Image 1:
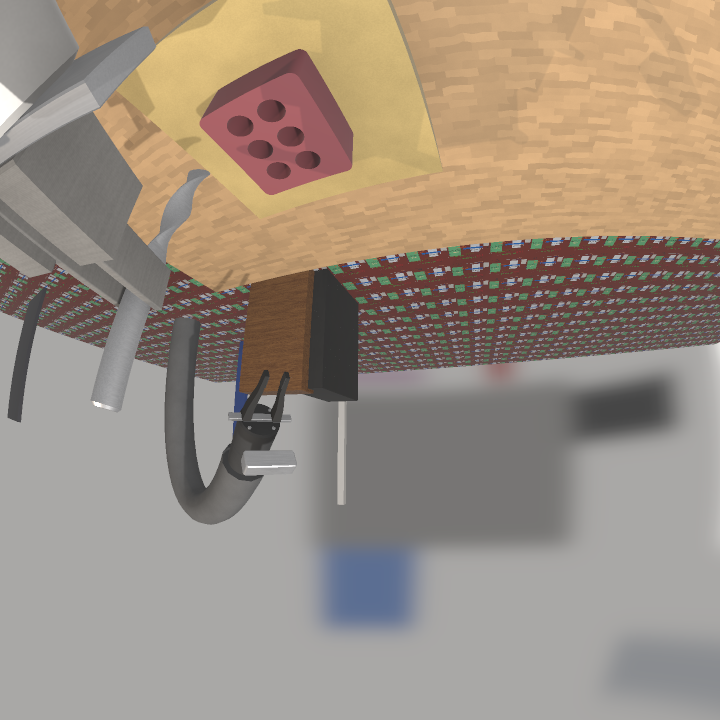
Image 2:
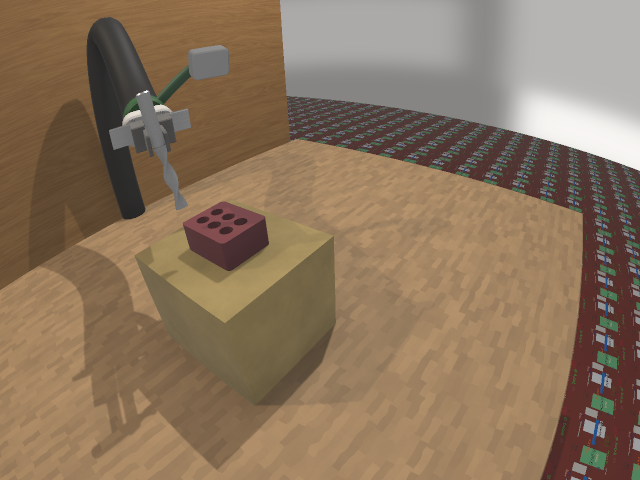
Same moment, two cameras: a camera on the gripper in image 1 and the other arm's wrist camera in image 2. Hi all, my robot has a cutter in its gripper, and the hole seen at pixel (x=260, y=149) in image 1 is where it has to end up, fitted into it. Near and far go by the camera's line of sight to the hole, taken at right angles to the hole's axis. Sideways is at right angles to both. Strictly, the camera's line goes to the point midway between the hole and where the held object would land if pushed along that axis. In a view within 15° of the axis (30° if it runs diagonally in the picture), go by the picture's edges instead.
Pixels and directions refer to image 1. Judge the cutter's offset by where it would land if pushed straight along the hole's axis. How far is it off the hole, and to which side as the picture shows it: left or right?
25.4 mm to the left
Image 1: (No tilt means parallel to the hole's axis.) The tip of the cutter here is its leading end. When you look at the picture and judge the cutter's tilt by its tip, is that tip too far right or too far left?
The tip is too far right.
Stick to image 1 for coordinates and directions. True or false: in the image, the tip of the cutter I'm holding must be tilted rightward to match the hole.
False
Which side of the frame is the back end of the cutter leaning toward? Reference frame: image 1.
Left
